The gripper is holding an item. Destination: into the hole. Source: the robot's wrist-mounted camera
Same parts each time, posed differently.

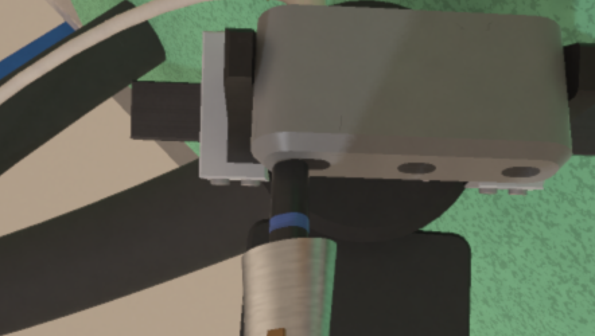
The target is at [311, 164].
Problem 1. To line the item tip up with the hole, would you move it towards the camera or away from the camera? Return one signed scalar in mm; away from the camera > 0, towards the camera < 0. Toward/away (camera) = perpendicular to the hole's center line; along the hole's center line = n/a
0.3

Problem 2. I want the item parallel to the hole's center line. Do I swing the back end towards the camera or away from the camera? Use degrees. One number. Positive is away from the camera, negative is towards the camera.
14

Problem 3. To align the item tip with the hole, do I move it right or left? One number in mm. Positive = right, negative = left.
3.4

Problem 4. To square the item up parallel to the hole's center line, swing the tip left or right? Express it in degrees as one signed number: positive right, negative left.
1

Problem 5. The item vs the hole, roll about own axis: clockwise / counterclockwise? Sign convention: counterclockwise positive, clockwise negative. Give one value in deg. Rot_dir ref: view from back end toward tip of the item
24
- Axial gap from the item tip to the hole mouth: 0.7 mm

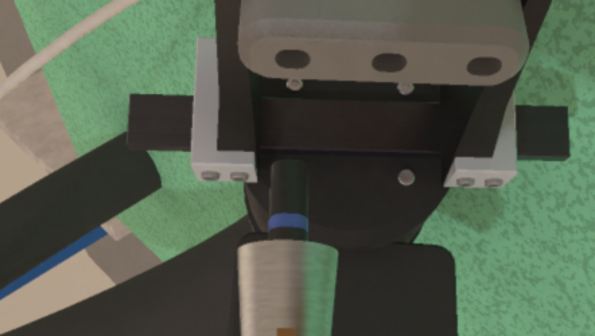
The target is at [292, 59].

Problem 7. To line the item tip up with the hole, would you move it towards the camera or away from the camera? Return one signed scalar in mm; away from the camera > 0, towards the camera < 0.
0.0

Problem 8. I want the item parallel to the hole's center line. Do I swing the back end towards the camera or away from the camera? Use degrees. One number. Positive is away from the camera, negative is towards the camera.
0

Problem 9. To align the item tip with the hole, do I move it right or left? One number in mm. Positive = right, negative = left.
0.0

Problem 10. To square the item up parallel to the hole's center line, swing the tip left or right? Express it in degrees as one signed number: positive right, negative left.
0

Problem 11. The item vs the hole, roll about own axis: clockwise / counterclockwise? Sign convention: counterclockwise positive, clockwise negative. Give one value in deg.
0
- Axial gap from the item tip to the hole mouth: 24.2 mm

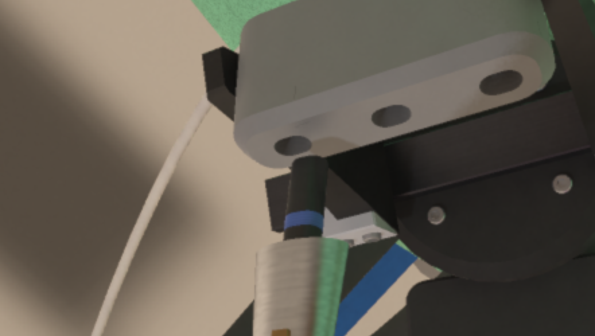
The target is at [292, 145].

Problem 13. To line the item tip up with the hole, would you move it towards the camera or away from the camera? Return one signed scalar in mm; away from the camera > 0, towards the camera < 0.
1.3

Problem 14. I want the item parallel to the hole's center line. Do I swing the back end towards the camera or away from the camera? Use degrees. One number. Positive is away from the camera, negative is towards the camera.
-2

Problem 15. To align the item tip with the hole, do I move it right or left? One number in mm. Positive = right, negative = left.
-2.9

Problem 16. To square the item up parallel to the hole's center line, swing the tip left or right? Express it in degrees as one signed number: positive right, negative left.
-4

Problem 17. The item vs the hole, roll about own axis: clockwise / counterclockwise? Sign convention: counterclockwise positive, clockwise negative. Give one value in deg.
0
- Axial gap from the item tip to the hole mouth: 4.5 mm

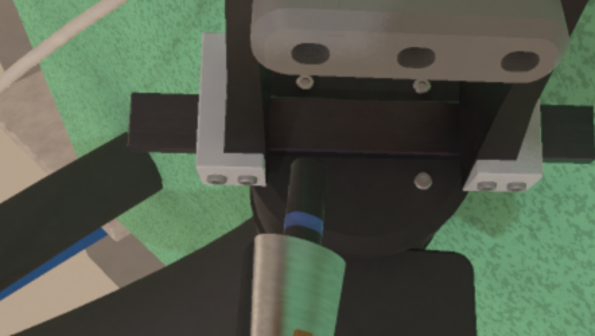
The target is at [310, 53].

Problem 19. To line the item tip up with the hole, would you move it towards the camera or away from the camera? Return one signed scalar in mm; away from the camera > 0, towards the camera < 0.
-8.9

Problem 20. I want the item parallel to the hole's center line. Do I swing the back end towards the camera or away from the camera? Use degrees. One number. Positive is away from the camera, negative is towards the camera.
0

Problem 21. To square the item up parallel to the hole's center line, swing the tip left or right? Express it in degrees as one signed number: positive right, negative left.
-5

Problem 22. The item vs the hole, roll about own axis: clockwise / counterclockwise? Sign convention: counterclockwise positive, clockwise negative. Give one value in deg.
-28
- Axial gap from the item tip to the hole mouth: 16.7 mm

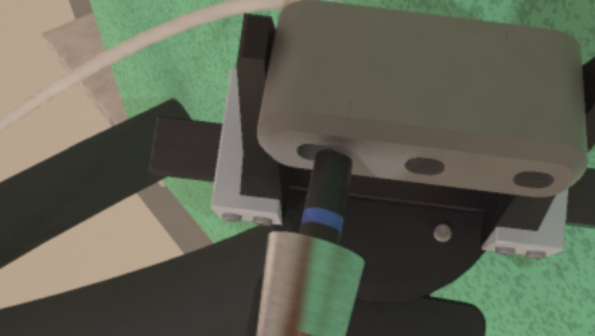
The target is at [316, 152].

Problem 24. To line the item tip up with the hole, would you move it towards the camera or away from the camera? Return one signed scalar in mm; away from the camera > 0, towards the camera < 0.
1.1

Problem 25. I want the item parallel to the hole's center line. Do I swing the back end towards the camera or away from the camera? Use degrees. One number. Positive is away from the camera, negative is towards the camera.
-2

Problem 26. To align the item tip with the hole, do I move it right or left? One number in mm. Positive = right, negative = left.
-3.0

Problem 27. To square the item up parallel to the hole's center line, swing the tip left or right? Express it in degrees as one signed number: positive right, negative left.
-3

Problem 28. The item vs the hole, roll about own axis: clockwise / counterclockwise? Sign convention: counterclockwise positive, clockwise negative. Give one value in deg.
-20
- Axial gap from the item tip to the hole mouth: 1.3 mm
